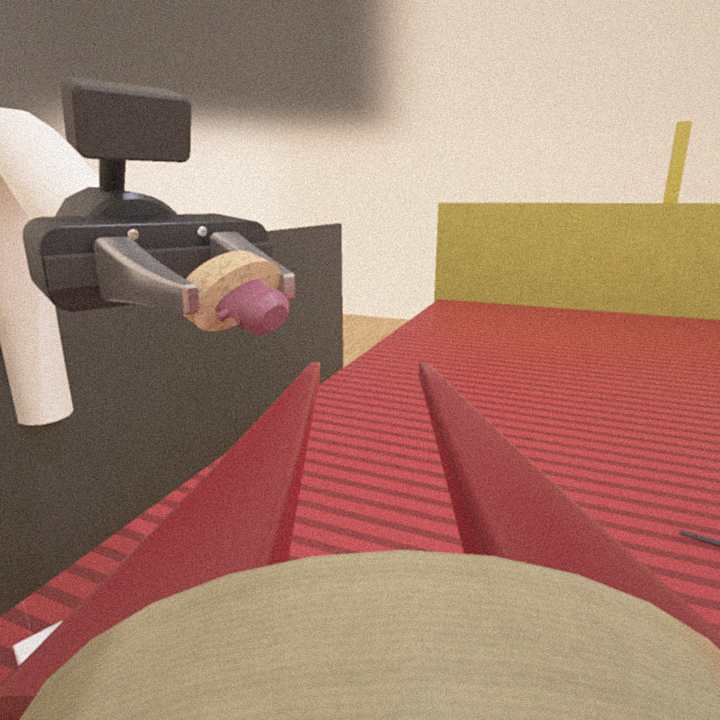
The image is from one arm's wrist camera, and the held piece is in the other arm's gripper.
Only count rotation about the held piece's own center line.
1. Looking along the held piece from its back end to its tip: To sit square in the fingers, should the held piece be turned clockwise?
No

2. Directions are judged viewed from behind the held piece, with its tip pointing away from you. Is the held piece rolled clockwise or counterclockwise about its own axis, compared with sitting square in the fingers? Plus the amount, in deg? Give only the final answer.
26° clockwise
